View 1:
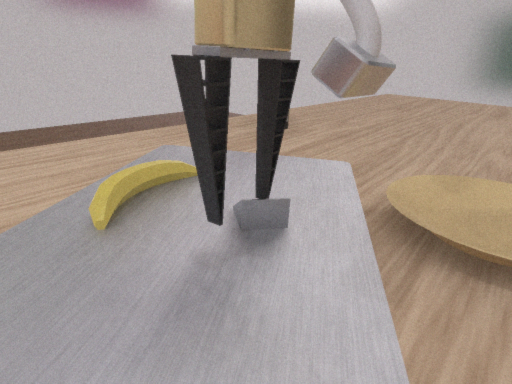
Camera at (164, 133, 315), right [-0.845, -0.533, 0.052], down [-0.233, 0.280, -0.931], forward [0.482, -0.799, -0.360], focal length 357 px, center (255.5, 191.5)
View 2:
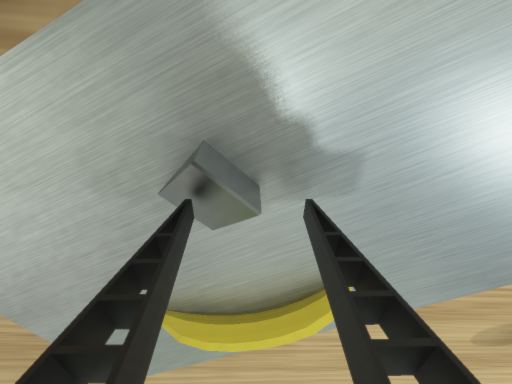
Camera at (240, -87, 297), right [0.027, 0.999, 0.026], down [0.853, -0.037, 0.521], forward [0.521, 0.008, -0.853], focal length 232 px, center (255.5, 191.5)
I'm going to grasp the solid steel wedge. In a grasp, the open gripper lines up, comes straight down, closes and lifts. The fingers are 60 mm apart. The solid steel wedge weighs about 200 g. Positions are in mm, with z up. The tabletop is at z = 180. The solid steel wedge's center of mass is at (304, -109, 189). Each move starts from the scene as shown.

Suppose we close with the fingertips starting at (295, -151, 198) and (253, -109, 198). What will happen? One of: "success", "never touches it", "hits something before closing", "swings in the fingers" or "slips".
never touches it

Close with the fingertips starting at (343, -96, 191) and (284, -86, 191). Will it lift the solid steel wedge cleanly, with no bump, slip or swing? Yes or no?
No
